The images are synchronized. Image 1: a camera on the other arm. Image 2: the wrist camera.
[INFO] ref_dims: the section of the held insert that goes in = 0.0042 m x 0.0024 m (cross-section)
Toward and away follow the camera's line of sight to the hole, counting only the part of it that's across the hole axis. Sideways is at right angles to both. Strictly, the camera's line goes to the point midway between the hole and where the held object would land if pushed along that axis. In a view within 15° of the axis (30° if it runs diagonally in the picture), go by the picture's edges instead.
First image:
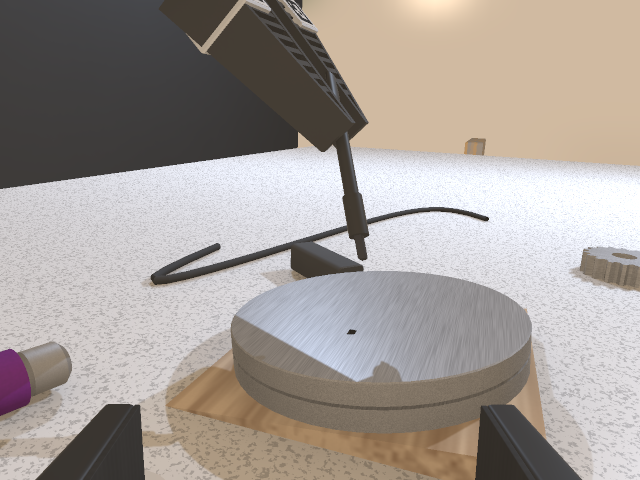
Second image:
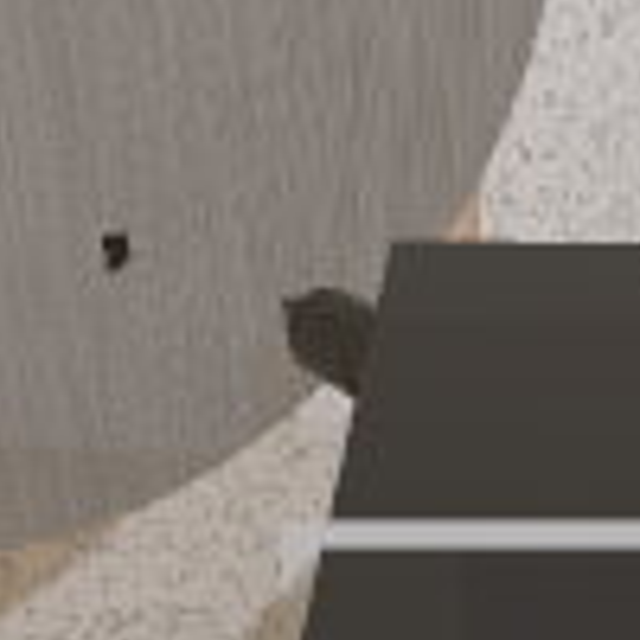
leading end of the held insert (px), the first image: x=363, y=259
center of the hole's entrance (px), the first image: x=352, y=332
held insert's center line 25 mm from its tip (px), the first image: x=350, y=188
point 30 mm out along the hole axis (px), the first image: x=348, y=243
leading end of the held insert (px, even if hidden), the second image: x=297, y=315
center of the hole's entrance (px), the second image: x=117, y=251
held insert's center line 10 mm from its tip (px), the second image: x=334, y=335
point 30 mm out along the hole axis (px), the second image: x=312, y=409
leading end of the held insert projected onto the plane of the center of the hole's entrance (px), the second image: x=142, y=197
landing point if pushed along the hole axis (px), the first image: x=365, y=327
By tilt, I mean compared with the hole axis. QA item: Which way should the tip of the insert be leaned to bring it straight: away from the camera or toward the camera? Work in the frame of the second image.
The tip should be leaned 30° toward the camera.
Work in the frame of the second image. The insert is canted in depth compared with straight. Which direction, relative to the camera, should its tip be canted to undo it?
Toward the camera
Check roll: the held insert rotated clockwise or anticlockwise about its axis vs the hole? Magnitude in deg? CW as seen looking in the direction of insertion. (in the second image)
Hard to tell from this view: probably between 14 degrees clockwise and 23 degrees anticlockwise. A closer look or another angle would help.
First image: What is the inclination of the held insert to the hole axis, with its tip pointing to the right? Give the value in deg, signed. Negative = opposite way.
+8
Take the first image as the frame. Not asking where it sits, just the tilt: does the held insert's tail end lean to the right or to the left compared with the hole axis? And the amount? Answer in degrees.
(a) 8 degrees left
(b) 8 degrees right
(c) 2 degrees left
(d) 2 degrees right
a
